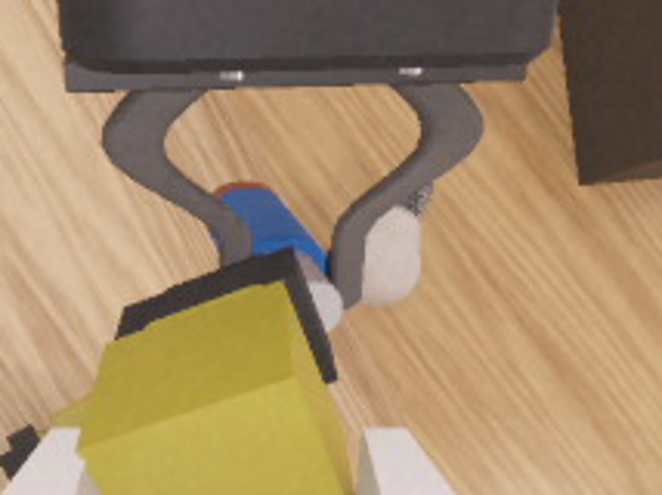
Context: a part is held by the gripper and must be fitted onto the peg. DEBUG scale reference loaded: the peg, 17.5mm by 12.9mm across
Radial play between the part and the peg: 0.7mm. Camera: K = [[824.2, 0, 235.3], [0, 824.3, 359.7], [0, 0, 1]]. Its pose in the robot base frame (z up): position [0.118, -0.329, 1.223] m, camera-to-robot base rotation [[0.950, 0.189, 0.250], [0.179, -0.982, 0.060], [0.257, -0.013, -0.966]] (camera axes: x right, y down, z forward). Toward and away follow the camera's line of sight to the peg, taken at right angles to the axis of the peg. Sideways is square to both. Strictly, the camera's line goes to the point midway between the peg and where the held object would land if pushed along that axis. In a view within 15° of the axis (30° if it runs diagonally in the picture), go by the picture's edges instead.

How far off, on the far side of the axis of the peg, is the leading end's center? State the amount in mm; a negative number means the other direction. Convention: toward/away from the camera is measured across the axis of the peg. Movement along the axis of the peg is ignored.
-10.0

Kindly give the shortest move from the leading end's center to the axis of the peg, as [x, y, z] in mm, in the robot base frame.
[17.2, 2.0, 0.9]

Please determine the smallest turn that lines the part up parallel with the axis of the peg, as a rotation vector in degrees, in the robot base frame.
[-7, 6, 3]

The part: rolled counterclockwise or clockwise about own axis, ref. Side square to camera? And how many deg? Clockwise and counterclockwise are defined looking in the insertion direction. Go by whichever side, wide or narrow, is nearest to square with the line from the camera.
Counterclockwise, 23 deg

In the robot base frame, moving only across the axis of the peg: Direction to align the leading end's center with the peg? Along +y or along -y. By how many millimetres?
+y, 2.0 mm

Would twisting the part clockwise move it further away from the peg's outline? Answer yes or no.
No

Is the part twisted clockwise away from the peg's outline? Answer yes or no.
No

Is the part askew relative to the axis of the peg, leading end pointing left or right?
Right

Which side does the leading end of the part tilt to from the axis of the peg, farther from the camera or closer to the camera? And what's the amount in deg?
Closer, 1 deg
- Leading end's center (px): [228, 307]
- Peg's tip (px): [303, 310]
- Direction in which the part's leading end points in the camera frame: [0.00, -0.50, 0.87]
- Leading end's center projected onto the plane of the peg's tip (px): [227, 303]
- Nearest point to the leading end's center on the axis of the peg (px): [306, 314]
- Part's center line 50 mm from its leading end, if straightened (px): [274, 418]
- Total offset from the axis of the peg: 17.3 mm
